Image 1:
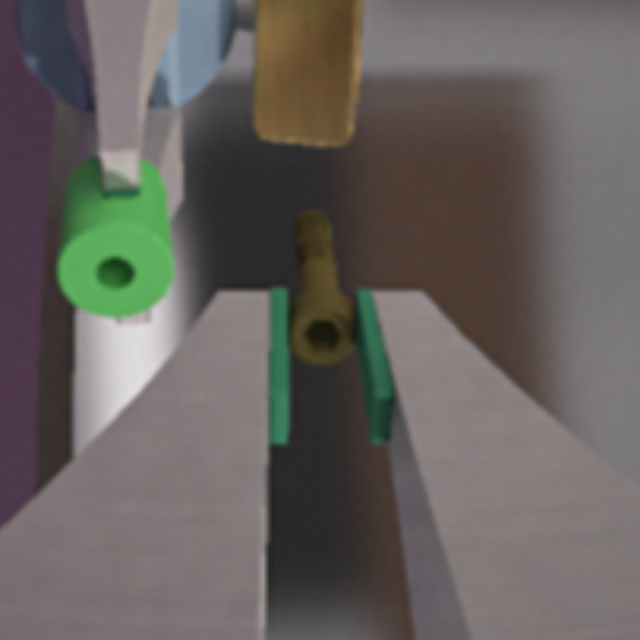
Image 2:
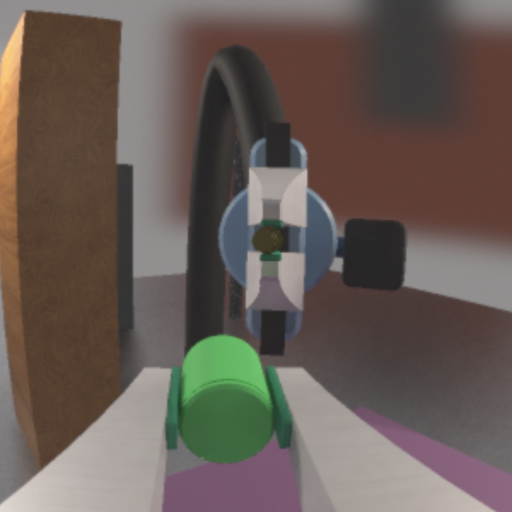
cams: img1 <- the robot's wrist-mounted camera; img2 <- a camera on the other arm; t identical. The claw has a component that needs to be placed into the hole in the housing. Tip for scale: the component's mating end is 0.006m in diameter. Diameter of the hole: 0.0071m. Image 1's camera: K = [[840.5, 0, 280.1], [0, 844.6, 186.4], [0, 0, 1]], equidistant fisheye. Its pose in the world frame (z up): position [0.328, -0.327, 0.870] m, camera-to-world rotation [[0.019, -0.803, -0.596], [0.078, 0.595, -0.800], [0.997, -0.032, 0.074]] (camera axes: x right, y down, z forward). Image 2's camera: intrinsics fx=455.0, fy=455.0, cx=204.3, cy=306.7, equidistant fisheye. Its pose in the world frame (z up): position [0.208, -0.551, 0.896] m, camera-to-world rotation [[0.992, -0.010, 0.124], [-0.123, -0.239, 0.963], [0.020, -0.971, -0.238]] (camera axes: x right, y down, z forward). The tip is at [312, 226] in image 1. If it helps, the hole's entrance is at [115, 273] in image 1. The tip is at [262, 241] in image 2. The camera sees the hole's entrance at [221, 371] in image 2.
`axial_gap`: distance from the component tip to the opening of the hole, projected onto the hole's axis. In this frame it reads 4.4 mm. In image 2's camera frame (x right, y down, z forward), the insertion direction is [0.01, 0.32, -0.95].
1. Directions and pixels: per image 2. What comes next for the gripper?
Swing the component's tail end 8° to the left and 12° toward the viewer, pivoting on its tip. Move the component 1.94 cm to the left and 3.02 cm away from the viewer. Then slide it straight in.
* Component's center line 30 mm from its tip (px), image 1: [319, 307]
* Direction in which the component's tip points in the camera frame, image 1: [0.00, -0.33, 0.94]
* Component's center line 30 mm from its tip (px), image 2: [267, 240]
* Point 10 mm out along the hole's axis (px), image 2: [220, 355]
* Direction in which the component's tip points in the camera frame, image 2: [-0.18, 0.15, -0.97]
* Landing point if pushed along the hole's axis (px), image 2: [265, 244]
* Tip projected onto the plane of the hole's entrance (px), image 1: [307, 212]

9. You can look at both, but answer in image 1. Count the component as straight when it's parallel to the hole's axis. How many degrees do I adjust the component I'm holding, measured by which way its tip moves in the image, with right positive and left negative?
-8°

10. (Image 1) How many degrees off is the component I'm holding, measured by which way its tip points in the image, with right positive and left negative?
8°
